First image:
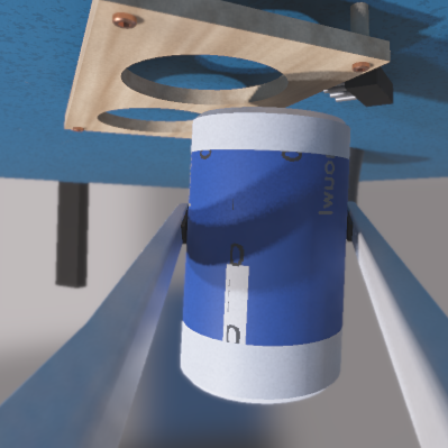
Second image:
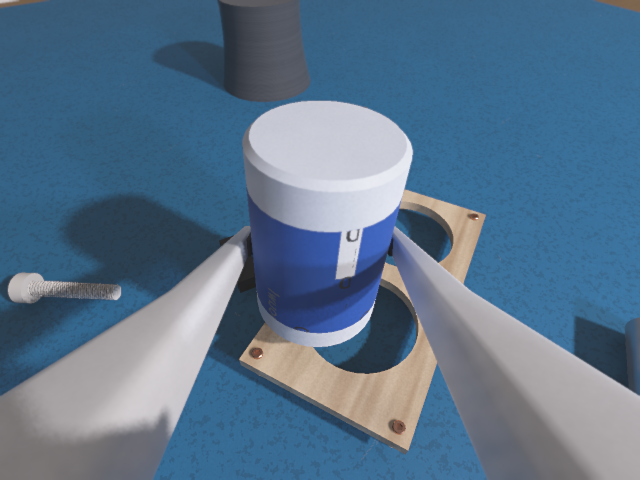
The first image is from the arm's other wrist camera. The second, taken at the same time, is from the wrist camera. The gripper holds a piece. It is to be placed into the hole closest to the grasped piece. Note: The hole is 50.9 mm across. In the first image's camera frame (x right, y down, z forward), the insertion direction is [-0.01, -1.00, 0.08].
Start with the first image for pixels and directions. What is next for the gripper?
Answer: Swing the piece's rear end 3° to the right and 3° nearer to the camera, pivoting on its leading end. Move the piece 20.4 mm to the left and 2.3 mm nearer to the camera. Then slide it straight in.
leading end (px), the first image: (272, 121)
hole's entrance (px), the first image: (206, 84)
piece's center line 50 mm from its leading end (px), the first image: (264, 278)
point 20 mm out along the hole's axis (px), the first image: (206, 147)
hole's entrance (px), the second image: (361, 318)
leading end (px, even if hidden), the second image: (315, 298)
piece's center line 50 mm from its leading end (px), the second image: (322, 208)
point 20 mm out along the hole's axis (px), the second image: (364, 292)
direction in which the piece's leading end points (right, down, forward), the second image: [-0.06, 0.72, 0.70]
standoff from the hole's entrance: 11.0 mm
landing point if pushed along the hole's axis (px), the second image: (315, 311)
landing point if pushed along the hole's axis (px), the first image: (271, 87)
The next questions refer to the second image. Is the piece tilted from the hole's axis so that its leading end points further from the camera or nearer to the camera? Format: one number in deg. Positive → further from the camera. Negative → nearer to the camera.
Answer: -3
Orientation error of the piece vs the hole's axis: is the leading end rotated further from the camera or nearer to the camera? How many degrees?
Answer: nearer, 3°
